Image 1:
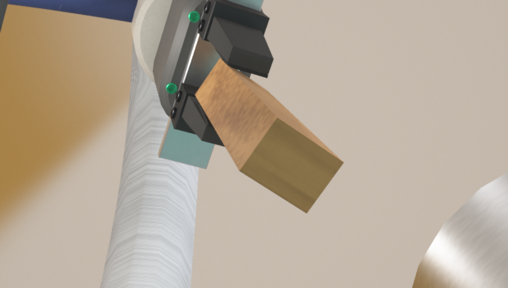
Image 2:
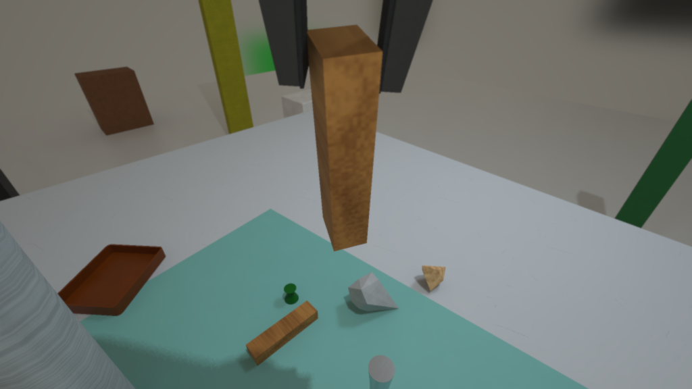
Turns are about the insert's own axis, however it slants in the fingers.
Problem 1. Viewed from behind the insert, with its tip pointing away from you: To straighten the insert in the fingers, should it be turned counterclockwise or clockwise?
clockwise

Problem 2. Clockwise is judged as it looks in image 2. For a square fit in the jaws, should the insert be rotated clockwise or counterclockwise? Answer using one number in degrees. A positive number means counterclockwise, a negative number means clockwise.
-17

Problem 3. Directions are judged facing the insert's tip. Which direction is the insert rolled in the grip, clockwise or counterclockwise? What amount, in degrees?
17° clockwise

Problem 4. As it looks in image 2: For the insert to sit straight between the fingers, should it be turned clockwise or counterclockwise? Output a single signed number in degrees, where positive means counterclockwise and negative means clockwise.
-17
